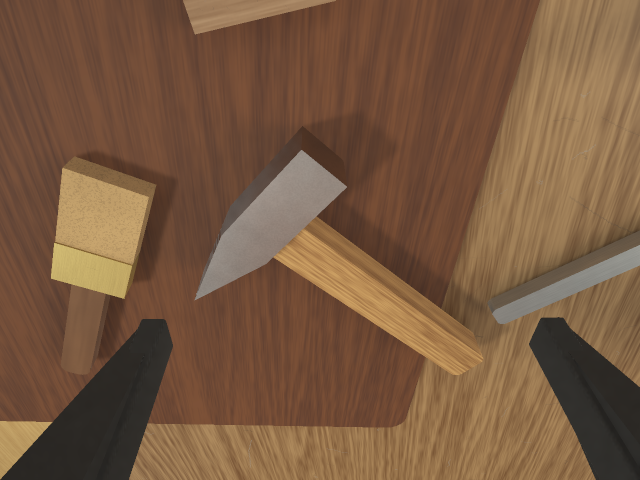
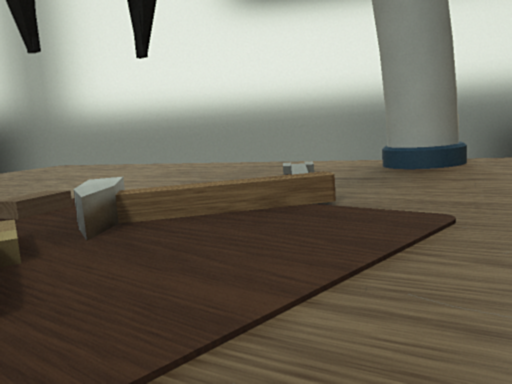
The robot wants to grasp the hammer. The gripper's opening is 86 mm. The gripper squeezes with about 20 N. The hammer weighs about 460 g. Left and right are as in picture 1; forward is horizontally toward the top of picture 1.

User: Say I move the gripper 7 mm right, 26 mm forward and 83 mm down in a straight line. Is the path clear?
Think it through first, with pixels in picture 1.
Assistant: Path of the gripper's tip: [353, 331] to [358, 104]
Height above the table: 119 mm to 36 mm
Nothing is in the way.
Answer: Yes
